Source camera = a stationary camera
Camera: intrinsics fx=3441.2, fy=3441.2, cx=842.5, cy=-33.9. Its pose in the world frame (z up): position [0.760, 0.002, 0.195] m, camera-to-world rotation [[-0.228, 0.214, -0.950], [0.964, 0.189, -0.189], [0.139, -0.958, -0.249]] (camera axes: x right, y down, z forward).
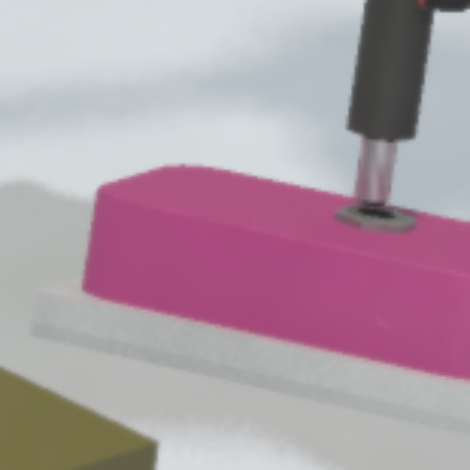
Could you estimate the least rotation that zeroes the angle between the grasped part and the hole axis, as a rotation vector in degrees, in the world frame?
[0, -1, 0]

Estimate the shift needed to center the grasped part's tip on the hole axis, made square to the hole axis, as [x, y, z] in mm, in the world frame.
[1.4, 1.8, 0.2]

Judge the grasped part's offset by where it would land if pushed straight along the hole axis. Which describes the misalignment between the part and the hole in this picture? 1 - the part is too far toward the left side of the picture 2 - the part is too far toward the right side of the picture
1

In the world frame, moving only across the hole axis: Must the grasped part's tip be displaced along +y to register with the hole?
Yes

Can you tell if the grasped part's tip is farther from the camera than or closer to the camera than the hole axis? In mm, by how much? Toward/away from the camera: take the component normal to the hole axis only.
Unclear from this view: probably between 6.0 mm closer and 4.0 mm farther. I'd look again from closer, or from another side.

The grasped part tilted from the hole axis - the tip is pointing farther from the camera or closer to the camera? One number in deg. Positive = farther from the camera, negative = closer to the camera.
1
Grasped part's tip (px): [370, 203]
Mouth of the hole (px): [376, 213]
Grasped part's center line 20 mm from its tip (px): [389, 74]
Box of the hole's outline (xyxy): [357, 209, 396, 218]
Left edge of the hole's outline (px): [357, 210]
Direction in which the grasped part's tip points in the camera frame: [-0.16, 0.98, 0.12]
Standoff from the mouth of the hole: 1.1 mm
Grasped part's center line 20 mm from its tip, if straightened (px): [391, 74]
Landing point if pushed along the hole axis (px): [369, 210]
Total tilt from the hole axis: 1°
